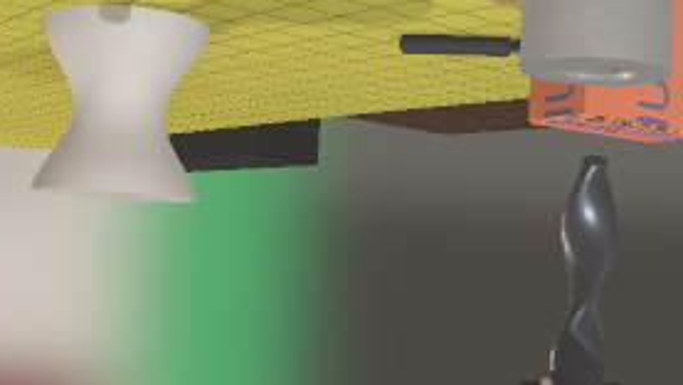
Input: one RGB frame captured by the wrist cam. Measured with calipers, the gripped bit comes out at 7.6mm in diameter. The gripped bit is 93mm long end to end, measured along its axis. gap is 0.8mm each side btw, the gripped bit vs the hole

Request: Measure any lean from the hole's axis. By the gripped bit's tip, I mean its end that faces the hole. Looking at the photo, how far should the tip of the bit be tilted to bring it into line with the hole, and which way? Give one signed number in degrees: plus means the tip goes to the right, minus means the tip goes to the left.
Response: -2°

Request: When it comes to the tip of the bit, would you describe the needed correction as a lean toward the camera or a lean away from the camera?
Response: Away
